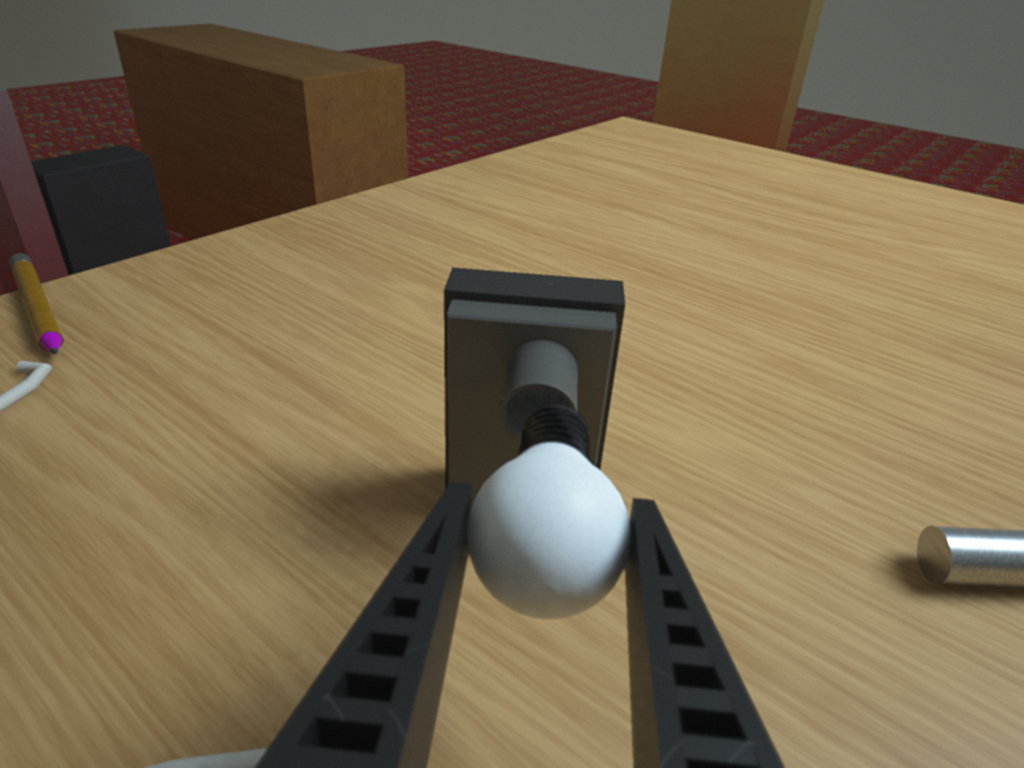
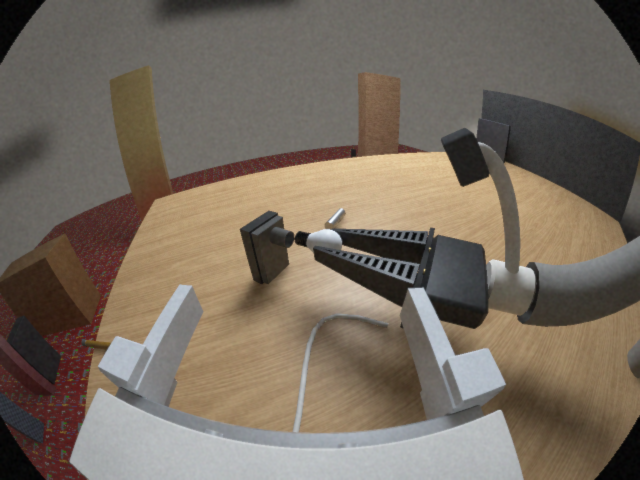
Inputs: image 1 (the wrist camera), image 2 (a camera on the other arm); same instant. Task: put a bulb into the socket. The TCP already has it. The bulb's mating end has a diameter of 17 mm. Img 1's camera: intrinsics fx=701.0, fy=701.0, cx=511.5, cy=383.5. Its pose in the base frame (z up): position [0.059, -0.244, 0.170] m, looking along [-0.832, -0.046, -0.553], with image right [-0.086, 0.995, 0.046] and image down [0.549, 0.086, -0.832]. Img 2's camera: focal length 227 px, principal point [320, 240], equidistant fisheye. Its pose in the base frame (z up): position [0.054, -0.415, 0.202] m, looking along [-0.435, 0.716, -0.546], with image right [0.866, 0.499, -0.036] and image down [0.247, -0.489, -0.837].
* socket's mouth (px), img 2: [289, 239]
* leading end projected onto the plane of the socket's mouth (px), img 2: [291, 235]

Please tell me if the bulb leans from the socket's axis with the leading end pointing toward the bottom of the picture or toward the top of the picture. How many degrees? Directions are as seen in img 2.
2° down

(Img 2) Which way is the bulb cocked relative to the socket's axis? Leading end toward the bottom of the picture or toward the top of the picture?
down

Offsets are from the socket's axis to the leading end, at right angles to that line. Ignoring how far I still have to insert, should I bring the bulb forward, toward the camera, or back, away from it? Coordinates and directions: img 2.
I should bring it forward.
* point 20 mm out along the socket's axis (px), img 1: [533, 465]
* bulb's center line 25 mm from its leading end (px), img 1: [551, 496]
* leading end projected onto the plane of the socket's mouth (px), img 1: [557, 409]
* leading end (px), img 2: [298, 237]
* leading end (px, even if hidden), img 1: [555, 432]

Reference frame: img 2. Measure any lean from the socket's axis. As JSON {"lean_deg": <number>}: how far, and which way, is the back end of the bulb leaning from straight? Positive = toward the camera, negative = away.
{"lean_deg": 3}

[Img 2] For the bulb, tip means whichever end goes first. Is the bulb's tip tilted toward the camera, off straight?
No.
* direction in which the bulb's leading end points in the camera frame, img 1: [0.10, -0.50, 0.86]
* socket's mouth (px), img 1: [537, 416]

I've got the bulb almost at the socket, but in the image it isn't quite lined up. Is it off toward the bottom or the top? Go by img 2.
top

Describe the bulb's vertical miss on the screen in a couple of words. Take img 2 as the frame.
Too far up
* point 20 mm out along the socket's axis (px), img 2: [303, 244]
